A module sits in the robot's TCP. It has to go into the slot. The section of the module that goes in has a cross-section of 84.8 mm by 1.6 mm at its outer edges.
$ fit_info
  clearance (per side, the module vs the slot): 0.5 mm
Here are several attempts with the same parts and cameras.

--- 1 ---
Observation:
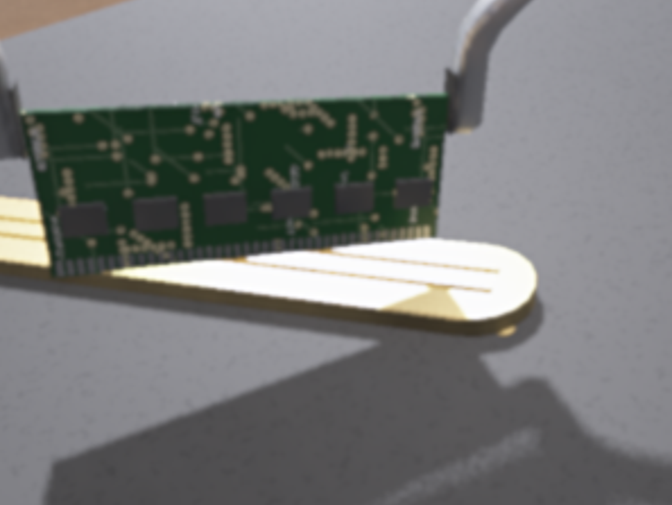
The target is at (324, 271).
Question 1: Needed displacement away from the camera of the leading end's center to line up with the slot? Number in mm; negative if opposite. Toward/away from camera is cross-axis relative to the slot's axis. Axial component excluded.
+10.4
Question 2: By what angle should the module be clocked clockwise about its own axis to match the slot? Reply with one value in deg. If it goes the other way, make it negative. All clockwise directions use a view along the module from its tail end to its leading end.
+35
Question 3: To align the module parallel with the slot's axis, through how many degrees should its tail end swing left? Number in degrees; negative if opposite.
+8

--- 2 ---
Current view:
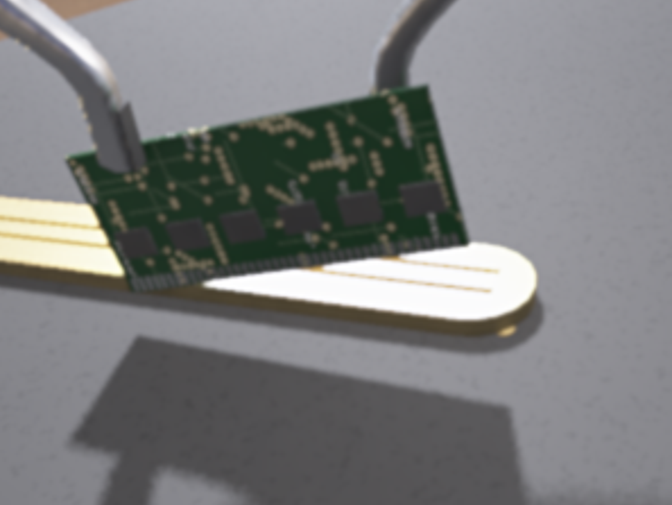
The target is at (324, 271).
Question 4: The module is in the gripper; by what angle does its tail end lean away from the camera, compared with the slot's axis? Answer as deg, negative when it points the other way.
+6
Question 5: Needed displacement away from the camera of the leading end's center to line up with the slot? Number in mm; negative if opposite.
+12.3
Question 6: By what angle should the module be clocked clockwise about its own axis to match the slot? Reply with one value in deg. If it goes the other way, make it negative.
+7
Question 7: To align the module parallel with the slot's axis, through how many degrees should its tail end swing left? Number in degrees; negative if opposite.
-9

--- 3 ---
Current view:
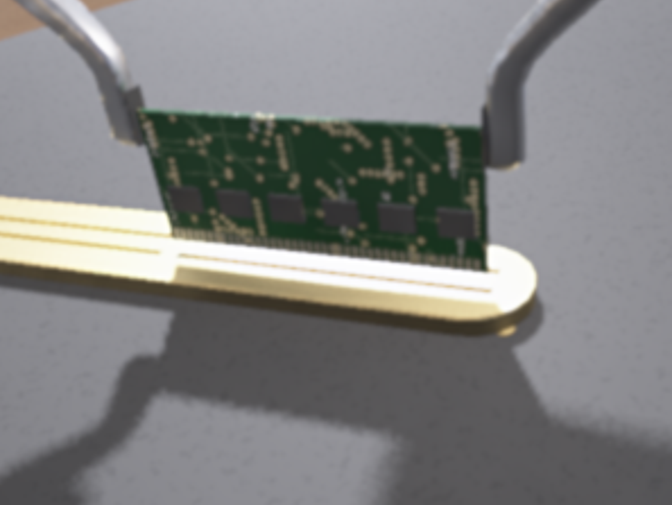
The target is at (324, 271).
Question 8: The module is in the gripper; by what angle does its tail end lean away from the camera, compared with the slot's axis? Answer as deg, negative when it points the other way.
0
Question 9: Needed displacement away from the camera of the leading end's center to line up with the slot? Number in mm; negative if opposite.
0.0
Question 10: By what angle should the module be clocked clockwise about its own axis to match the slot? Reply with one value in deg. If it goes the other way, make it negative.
0
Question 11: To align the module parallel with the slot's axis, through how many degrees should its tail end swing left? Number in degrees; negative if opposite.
0

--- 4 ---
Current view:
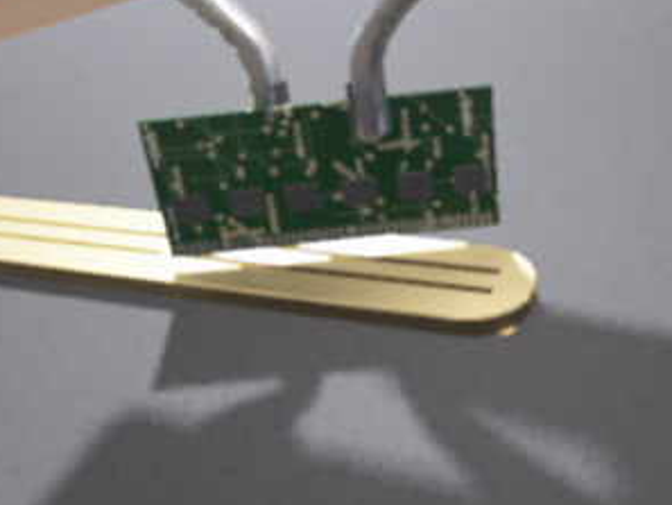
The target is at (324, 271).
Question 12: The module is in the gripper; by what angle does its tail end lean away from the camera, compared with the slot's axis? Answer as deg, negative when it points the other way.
+7
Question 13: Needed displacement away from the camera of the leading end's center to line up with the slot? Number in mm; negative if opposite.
-8.4
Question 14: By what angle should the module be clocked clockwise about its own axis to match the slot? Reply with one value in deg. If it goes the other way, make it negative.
+21

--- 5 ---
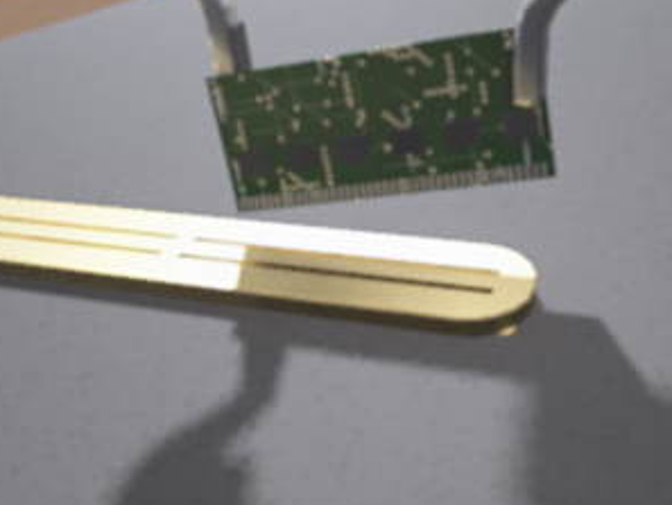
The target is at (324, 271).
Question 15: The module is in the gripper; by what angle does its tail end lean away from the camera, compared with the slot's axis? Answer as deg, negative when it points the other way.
+15
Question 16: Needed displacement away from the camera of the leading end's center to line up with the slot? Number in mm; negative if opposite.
-10.8
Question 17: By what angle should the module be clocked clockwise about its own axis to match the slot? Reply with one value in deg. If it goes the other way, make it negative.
+6
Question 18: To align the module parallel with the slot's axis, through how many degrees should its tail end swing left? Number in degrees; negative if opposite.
-4

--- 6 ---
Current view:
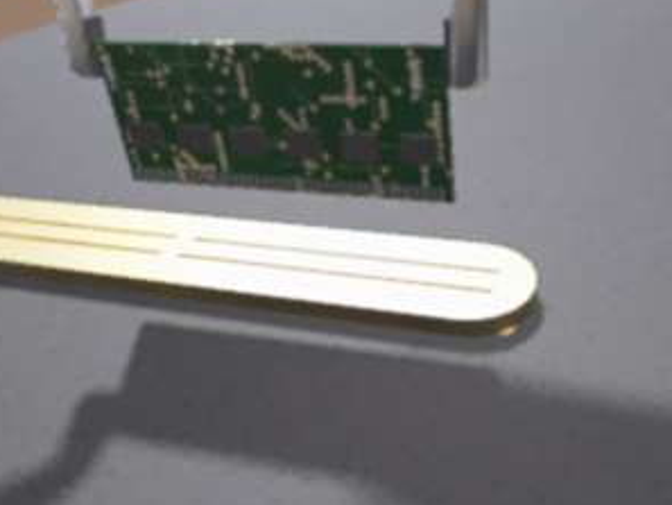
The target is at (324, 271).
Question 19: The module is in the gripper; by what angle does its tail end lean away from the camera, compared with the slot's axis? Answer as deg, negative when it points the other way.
0
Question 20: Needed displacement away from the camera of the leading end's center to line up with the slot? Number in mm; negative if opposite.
-6.5
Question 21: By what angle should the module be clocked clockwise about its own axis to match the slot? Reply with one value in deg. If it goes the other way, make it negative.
+1
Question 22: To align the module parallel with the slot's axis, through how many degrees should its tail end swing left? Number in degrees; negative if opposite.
0
